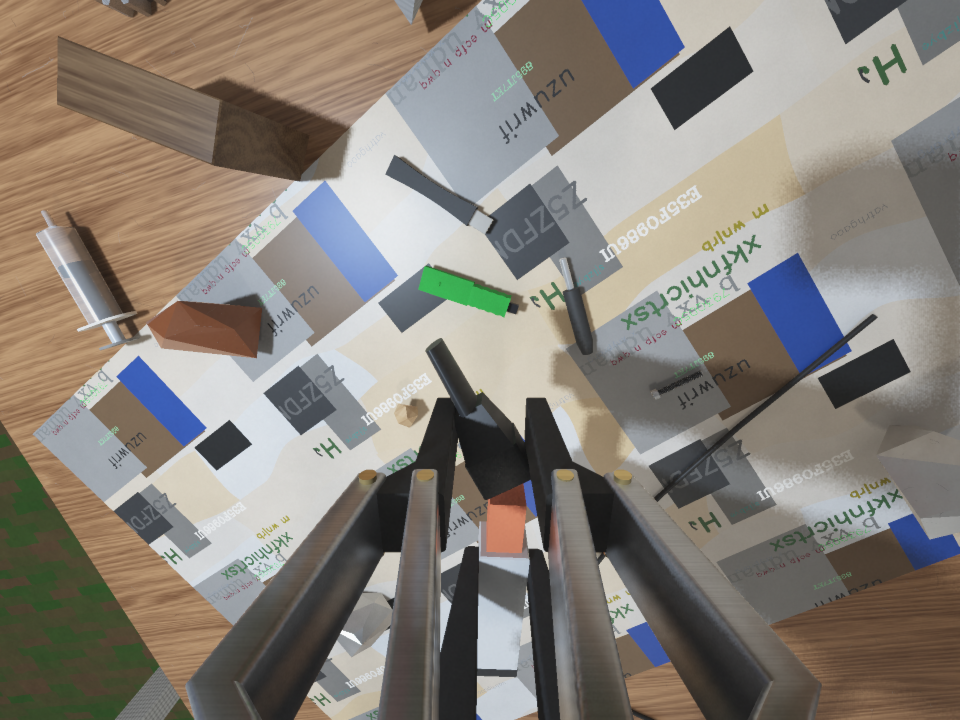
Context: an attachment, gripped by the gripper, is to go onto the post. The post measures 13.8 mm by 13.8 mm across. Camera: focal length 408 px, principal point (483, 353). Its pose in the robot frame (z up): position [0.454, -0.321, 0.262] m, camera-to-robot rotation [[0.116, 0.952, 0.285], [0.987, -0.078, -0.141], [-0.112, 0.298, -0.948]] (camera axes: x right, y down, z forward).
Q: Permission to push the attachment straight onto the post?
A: Not yet. Tilt the attachment's tail end 32 degrees right and 5 degrees to the near side, pivoting on its leading end. Then push it straight on.
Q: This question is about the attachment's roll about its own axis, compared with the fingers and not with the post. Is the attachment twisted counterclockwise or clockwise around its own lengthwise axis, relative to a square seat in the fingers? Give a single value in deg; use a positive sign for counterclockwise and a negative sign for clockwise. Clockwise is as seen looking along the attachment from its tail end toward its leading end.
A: -2
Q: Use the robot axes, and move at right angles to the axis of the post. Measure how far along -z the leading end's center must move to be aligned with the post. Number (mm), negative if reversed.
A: 0
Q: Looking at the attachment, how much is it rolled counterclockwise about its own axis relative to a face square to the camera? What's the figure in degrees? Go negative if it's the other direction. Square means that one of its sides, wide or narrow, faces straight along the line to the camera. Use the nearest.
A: -13
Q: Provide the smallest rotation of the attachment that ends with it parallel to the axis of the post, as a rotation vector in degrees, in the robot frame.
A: [-1, 4, -32]
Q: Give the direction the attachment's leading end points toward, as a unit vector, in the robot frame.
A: [0.93, 0.37, 0.03]
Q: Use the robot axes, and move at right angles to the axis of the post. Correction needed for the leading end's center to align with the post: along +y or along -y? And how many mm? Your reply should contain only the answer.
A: 0 mm
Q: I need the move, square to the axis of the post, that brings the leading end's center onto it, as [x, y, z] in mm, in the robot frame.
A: [0.0, 0.1, -0.1]
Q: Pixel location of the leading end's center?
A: (508, 475)
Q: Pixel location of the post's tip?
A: (507, 493)
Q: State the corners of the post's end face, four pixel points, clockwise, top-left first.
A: (489, 480), (523, 482), (526, 506), (489, 504)
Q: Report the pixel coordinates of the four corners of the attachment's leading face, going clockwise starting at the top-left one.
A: (485, 473), (530, 452), (535, 478), (484, 501)
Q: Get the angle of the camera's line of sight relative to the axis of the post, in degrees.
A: 51 degrees
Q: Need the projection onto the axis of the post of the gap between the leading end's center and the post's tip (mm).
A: 8 mm
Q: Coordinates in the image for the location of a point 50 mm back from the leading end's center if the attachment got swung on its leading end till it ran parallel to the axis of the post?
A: (519, 352)
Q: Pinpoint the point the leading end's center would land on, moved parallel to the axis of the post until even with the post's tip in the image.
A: (507, 493)
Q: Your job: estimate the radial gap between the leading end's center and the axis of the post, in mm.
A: 0 mm
